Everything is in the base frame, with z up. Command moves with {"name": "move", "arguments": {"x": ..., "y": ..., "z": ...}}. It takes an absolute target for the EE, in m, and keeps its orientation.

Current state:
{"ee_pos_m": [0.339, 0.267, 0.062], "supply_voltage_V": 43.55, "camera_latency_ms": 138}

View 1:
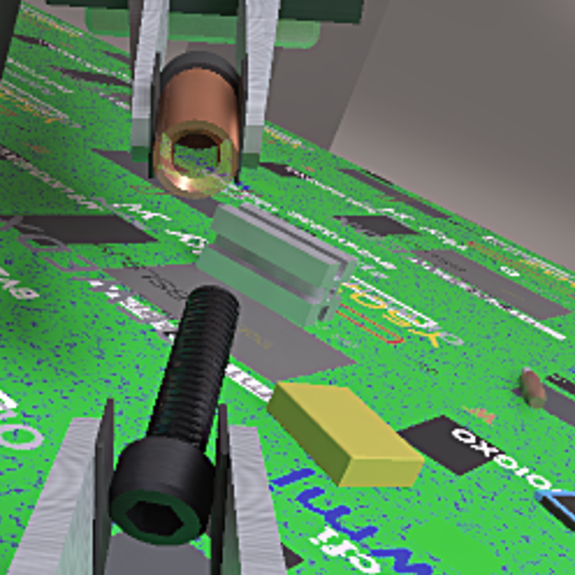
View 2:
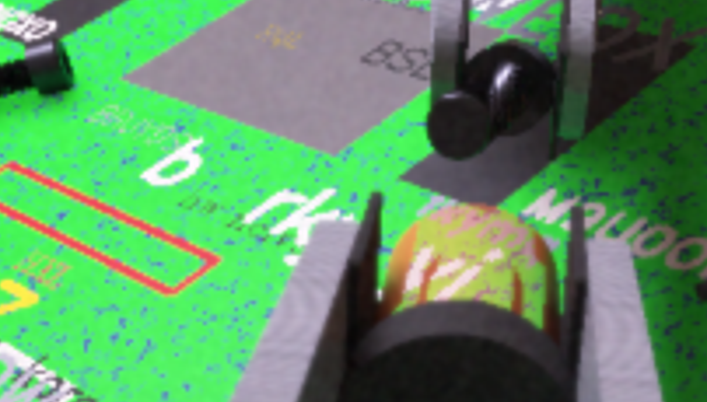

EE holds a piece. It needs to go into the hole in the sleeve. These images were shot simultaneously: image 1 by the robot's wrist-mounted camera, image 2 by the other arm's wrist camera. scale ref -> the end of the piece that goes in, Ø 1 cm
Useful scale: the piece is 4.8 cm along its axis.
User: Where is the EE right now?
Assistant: [0.339, 0.267, 0.062]
